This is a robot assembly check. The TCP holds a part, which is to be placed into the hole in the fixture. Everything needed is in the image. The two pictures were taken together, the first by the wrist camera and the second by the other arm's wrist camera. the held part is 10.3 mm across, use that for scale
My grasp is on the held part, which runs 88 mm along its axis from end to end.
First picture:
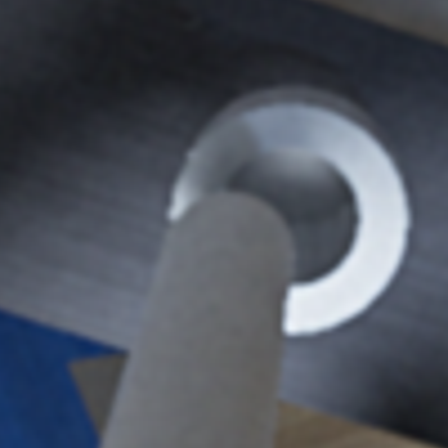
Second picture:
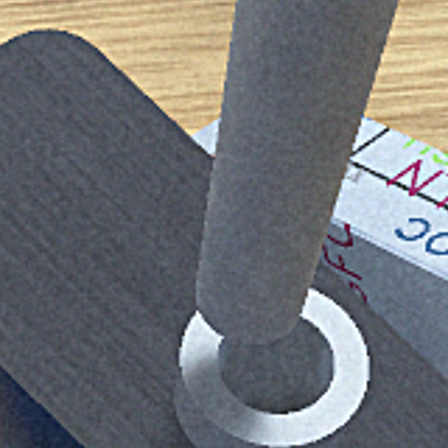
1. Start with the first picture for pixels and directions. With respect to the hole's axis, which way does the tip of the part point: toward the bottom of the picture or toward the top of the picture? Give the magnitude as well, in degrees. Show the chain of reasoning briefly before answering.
Tip at x=229, y=254
30 mm back along its center line: x=201, y=390
If it were straight, that would be at x=198, y=362
The difference has a component of 27.7 px toward the bottom of the picture
At about 14.62 px/mm, that's 27.7 / 14.62 = 1.9 mm
Its back end leans asin(1.9 / 30) = 4° that way, so its tip points toward the top of the picture
So: 4° up
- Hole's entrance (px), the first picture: x=289, y=219
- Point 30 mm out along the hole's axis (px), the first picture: x=271, y=313
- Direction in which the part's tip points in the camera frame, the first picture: [-0.05, -0.28, 0.96]
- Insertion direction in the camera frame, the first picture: [-0.04, -0.22, 0.97]
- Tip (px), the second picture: x=250, y=296
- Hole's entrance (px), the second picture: x=276, y=361
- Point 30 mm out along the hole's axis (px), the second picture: x=325, y=209
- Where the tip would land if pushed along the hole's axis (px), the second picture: x=237, y=345
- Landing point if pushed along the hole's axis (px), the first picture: x=238, y=224
